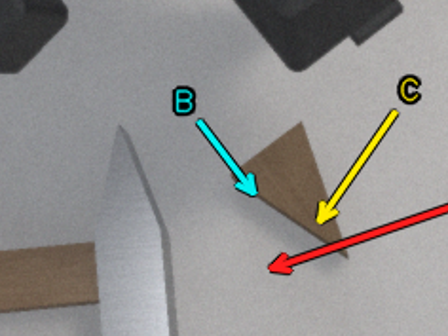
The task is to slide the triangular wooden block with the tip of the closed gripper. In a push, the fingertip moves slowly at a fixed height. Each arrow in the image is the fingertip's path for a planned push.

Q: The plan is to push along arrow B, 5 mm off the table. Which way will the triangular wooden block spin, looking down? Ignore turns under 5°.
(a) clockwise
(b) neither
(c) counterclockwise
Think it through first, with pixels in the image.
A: The push goes from [199, 122] to [253, 192].
In the image, it goes mostly down.
The center of mass is at [294, 186].
The push's line passes left of the center of mass.
Pushing down, left of the center of mass, turns it counterclockwise.
Answer: c
